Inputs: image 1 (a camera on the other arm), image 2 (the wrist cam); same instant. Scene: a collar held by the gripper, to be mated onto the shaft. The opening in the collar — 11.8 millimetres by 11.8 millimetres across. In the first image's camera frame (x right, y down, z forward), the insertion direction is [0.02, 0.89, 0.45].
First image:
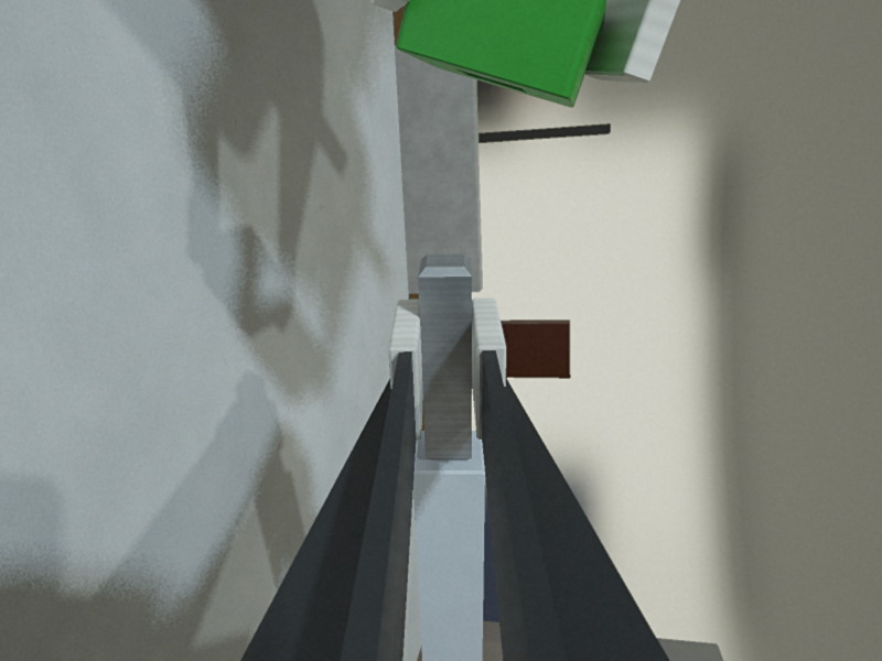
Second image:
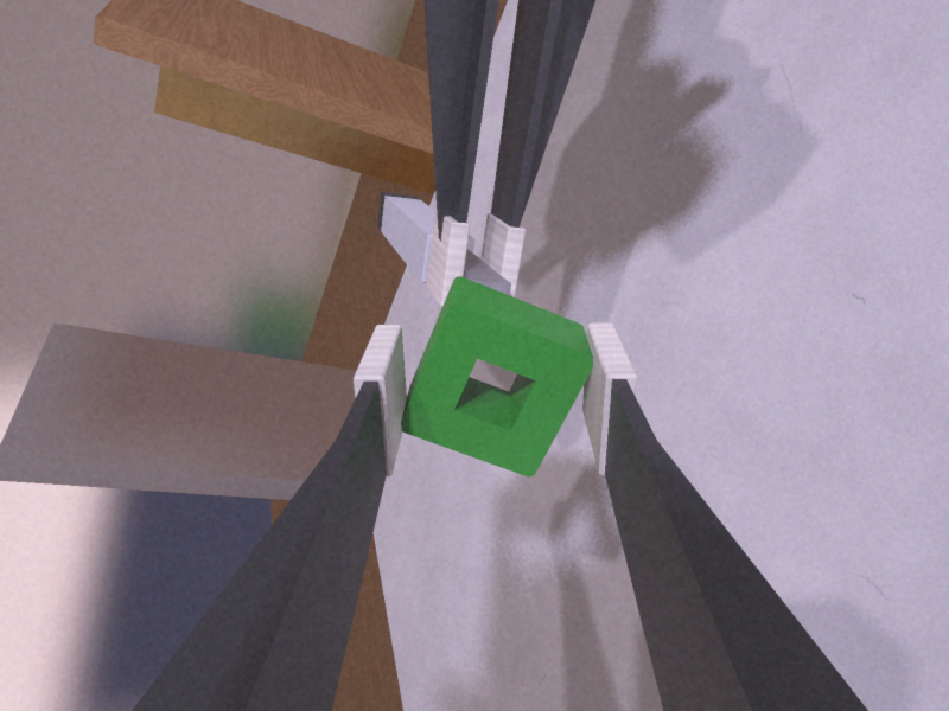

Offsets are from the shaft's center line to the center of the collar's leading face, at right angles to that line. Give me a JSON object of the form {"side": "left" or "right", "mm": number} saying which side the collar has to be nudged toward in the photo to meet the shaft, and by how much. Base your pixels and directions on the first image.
{"side": "left", "mm": 8.9}
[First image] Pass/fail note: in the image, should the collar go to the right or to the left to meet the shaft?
To the left
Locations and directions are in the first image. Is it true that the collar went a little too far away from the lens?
Yes
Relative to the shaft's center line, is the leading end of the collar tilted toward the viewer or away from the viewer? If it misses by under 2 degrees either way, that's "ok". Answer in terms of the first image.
Toward
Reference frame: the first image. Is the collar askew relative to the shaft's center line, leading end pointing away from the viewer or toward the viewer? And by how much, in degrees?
Toward, 6 degrees
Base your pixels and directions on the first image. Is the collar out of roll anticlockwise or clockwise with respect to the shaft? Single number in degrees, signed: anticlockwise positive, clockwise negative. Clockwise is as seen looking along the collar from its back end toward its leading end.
-13
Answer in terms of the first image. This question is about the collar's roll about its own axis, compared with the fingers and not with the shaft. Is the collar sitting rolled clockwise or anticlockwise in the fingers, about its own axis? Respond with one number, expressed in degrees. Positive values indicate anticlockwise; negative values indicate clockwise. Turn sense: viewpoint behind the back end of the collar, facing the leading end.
-23
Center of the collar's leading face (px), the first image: (493, 81)
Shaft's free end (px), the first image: (445, 260)
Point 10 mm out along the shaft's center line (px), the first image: (444, 210)
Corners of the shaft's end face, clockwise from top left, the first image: (427, 254), (464, 253), (464, 266), (425, 267)
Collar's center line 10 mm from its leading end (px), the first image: (510, 20)
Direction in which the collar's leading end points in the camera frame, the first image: [-0.27, 0.90, 0.35]
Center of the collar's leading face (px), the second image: (494, 359)
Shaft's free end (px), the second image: (491, 302)
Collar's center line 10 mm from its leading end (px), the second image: (494, 380)
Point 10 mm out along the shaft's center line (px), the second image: (503, 314)
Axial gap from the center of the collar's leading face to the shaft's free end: 32.1 mm
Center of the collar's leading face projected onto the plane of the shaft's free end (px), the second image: (456, 313)
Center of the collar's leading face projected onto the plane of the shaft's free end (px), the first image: (490, 253)
